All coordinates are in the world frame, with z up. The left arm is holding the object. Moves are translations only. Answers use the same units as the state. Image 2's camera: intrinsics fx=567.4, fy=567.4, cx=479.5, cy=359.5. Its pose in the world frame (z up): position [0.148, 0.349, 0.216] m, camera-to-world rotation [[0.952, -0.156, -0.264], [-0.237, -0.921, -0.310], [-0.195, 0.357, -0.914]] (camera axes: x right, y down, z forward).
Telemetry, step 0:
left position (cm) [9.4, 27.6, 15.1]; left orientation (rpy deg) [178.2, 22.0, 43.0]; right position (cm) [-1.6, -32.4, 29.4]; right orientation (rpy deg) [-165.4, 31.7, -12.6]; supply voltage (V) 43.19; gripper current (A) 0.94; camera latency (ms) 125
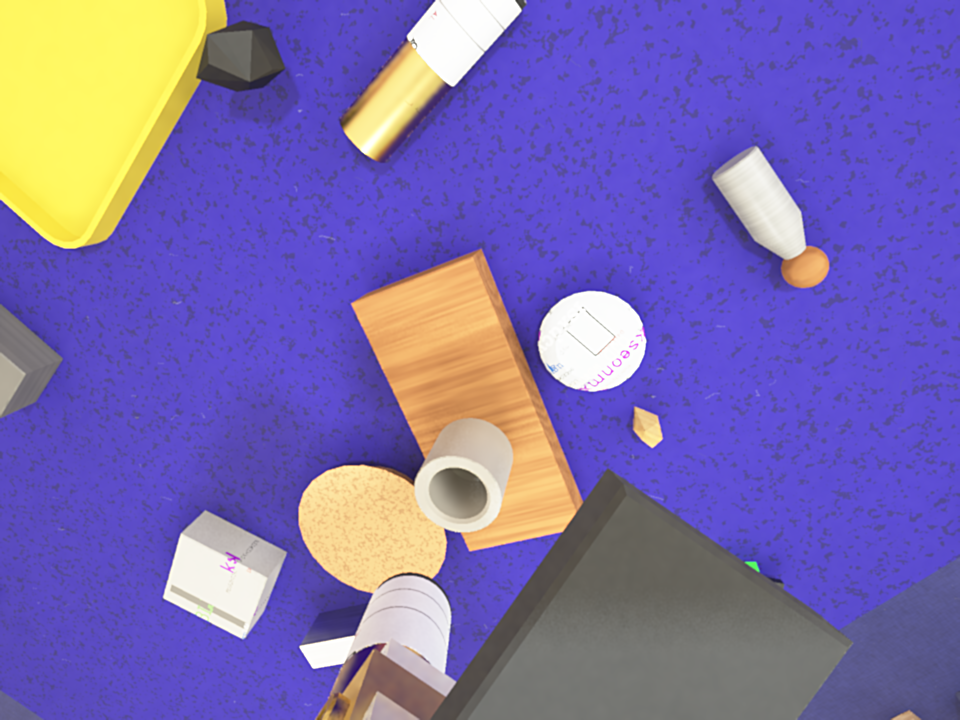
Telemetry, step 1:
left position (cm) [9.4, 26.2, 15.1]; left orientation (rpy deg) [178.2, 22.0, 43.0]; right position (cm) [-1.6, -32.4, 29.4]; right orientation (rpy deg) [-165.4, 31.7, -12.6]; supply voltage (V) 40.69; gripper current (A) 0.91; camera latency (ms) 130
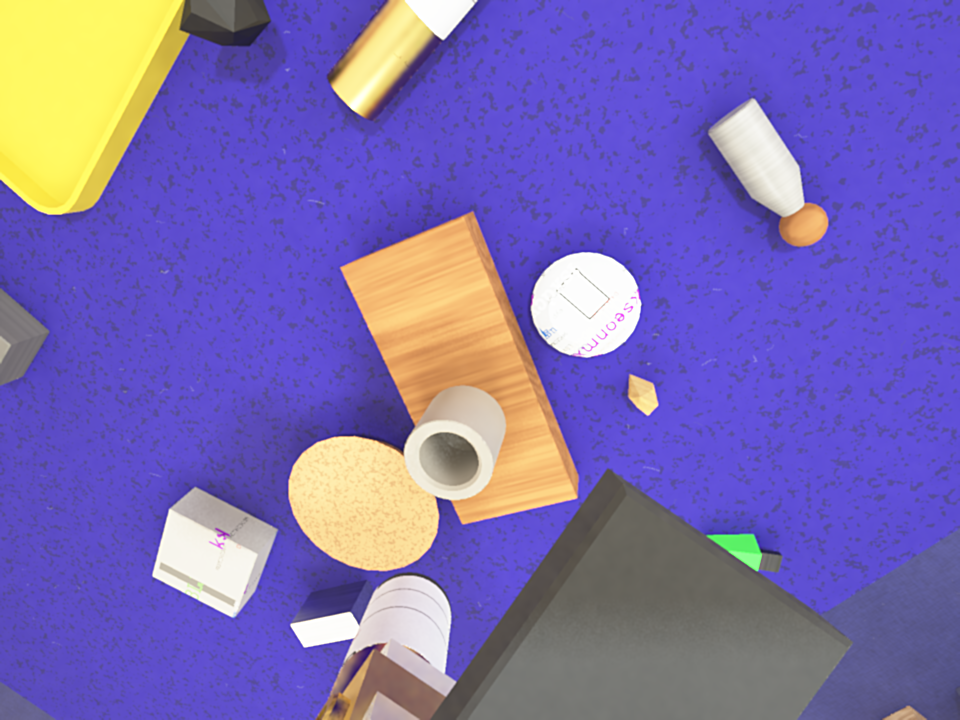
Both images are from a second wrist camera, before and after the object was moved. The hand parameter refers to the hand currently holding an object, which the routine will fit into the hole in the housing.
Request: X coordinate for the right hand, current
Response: -1.6

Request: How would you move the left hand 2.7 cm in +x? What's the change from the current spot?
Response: [2.7, 0.0, 0.0]
